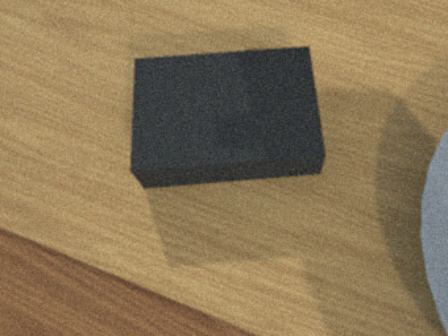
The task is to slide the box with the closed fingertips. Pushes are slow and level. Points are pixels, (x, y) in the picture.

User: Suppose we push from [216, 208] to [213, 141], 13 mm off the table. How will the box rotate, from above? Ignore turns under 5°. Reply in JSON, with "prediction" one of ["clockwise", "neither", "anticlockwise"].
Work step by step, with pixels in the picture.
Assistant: In the picture, it goes mostly up.
The center of mass is at [227, 116].
The push's line passes left of the center of mass.
Pushing up, left of the center of mass, turns it clockwise.
Answer: {"prediction": "clockwise"}
